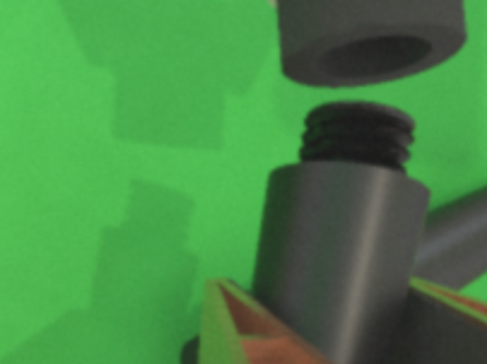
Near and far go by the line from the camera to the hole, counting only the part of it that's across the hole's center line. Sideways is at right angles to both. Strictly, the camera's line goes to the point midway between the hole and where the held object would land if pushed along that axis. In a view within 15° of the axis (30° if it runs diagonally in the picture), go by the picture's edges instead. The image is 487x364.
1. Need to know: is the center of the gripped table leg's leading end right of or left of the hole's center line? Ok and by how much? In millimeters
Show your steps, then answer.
Tip at (360, 118), hole at (370, 58)
Gap along the axis ≈ 9.0 mm
Pushed straight in, it lands at (355, 62)
Its miss has a component of 15.3 px left
Scale that way ≈ 7.34 px/mm
Offset = 15.3 / 7.34 = 2.1 mm
Final answer: 2.1 mm left

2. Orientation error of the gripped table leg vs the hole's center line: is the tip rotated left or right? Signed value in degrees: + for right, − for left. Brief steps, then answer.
Tip at (360, 118)
30 mm back along its center line: (322, 308)
If it were straight, that would be at (376, 313)
The difference has a component of 53.4 px left
At about 7.44 px/mm, that's 53.4 / 7.44 = 7.2 mm
Its back end leans asin(7.2 / 30) = 14° that way, so its tip points right
Final answer: 14

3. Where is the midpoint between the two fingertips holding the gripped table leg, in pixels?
(302, 321)

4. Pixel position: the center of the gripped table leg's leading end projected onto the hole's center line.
(375, 114)
